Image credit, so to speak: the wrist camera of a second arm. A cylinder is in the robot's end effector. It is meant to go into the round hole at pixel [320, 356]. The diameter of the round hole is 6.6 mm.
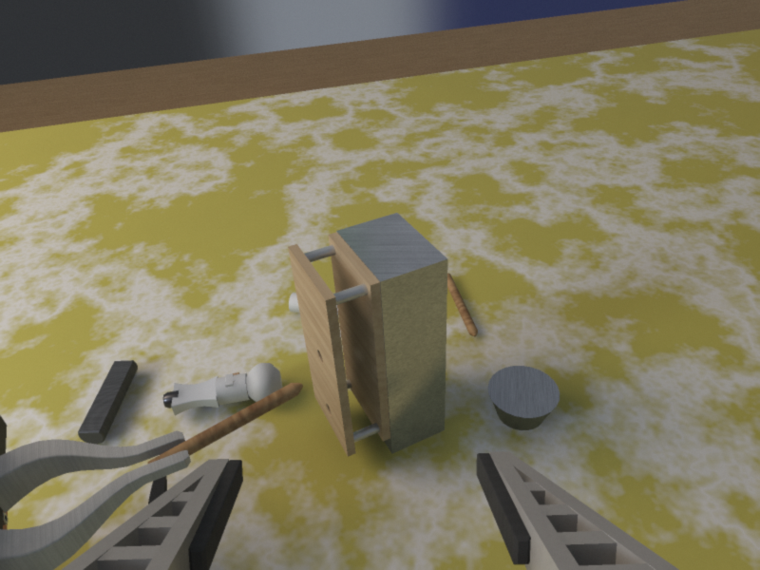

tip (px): (302, 384)
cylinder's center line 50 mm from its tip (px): (194, 444)
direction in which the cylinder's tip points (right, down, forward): [0.85, -0.45, 0.26]
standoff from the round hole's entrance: 16.4 mm
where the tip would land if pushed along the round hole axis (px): (337, 371)
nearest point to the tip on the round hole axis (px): (288, 368)

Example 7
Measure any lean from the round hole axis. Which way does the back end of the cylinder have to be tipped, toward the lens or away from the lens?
Toward the lens

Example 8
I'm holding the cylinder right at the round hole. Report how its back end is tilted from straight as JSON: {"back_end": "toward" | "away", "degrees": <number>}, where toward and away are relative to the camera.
{"back_end": "away", "degrees": 4.6}

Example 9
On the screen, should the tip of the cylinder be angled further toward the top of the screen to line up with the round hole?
No

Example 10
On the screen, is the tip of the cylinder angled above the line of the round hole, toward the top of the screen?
Yes

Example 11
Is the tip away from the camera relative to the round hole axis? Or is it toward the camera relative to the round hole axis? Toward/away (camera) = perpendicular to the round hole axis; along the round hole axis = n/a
toward
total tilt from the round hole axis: 9.3°
